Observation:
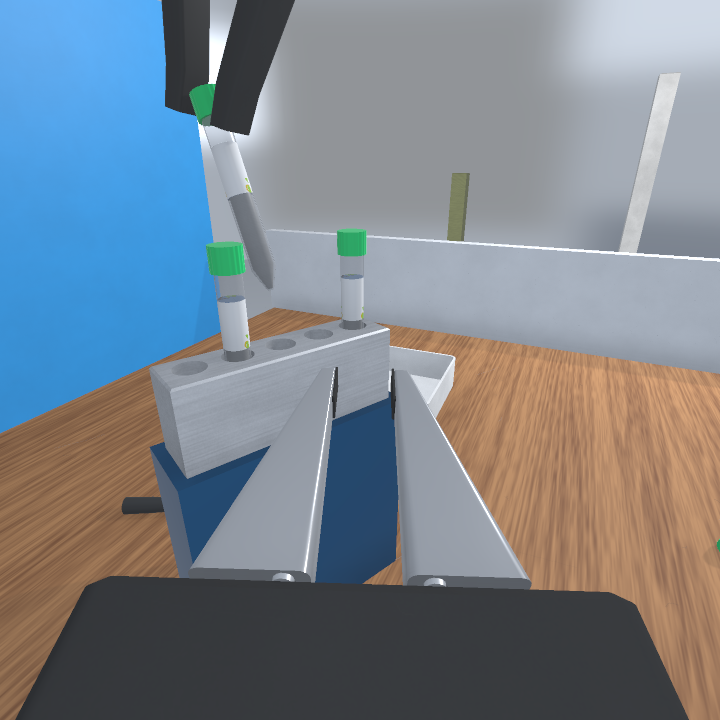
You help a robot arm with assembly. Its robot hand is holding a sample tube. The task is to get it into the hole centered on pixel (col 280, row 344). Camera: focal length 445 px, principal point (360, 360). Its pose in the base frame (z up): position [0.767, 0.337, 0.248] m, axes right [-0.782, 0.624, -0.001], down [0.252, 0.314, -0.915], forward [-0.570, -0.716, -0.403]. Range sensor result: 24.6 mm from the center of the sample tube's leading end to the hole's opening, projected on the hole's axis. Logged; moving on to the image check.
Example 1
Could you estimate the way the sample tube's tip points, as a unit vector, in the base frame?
[-0.10, 0.32, -0.94]
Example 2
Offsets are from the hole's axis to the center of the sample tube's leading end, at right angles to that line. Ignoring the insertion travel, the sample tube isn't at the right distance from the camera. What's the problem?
It's too far from the camera.
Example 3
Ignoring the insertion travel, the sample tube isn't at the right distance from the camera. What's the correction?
Bring it closer to the camera.
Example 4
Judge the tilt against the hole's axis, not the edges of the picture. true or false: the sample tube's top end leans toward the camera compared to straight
false
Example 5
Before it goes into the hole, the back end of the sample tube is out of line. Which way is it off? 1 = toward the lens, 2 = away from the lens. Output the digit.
2
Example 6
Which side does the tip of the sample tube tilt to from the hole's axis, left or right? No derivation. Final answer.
right
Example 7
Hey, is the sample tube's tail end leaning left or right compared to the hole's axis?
left
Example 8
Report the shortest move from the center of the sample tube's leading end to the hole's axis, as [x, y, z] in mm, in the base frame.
[1.9, 8.9, 0.0]
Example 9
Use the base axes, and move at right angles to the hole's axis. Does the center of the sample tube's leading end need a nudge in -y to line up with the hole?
no
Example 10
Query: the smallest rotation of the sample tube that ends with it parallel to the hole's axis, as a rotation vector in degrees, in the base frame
[-19, -6, 0]
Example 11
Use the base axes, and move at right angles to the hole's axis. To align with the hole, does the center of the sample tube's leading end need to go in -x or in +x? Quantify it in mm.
1.9 mm +x
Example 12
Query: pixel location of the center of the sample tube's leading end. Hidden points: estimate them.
(271, 290)
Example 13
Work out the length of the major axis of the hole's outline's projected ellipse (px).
31
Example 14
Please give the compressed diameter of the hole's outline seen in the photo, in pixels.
11
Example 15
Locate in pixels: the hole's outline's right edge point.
(296, 343)
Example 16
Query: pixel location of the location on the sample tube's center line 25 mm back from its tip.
(254, 238)
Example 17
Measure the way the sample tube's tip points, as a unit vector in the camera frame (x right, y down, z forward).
[0.28, 0.94, 0.21]
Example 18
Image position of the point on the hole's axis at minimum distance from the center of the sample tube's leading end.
(276, 294)
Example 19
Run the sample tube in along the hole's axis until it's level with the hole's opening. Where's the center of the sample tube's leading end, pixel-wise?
(275, 338)
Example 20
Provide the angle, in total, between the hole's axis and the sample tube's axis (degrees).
19
